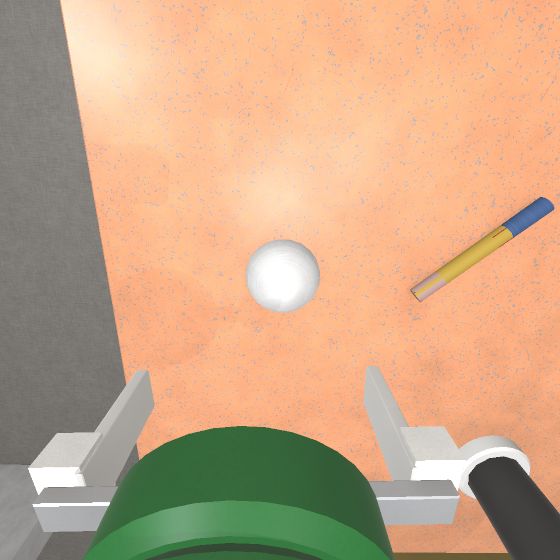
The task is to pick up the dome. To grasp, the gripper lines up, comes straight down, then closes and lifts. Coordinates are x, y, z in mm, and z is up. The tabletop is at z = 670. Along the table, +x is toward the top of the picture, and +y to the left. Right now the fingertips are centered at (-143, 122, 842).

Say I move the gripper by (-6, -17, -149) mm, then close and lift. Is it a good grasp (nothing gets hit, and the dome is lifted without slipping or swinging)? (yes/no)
no

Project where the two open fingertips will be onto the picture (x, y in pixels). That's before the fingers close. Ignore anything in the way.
(229, 288) and (339, 286)

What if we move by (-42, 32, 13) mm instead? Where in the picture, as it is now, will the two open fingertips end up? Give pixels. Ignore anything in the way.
(87, 476) and (297, 472)

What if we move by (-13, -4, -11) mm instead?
(171, 393) and (364, 390)

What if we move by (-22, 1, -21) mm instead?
(168, 394) and (348, 391)

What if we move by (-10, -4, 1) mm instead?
(161, 405) and (371, 402)
